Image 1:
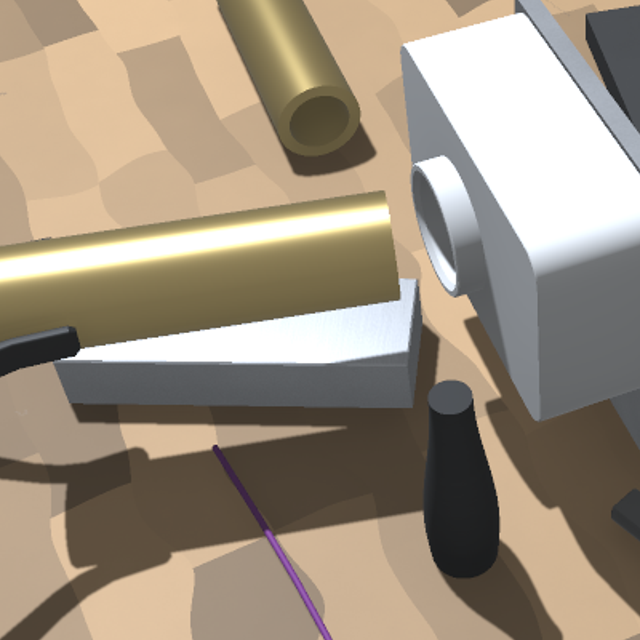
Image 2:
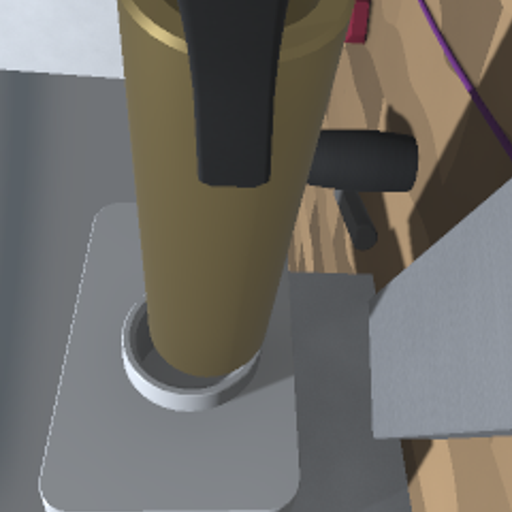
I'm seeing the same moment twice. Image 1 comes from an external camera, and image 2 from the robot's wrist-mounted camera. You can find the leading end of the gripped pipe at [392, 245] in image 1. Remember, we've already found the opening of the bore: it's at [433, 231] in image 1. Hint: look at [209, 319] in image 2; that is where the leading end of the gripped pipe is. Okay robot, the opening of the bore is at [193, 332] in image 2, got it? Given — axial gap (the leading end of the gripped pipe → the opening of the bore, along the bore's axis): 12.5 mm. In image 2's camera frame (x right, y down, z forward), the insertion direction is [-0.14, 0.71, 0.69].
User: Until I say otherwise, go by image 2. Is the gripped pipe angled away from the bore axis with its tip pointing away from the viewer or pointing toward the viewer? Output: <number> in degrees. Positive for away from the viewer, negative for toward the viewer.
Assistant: 11.6
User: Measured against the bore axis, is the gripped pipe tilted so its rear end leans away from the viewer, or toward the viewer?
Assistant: toward
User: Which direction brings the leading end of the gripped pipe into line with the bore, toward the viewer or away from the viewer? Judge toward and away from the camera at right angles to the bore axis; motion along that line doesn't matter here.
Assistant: away
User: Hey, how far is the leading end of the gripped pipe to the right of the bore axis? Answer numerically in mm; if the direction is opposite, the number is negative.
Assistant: 4.3
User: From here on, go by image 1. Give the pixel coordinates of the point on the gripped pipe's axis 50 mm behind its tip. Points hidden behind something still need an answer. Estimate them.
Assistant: [229, 269]
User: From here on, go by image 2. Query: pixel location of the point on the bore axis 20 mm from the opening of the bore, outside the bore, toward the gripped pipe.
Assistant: [195, 292]
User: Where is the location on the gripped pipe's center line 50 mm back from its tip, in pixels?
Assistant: [216, 233]
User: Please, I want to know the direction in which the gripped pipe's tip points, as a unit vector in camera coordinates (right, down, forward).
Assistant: [-0.15, 0.55, 0.82]
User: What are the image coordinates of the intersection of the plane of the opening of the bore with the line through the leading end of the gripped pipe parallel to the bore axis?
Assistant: [207, 342]
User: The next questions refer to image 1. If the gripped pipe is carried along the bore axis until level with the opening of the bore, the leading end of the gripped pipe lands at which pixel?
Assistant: [430, 233]
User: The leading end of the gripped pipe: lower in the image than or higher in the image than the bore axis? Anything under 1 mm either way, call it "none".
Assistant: none
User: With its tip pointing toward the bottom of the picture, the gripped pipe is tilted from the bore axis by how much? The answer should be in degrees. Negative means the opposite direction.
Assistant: 8.2
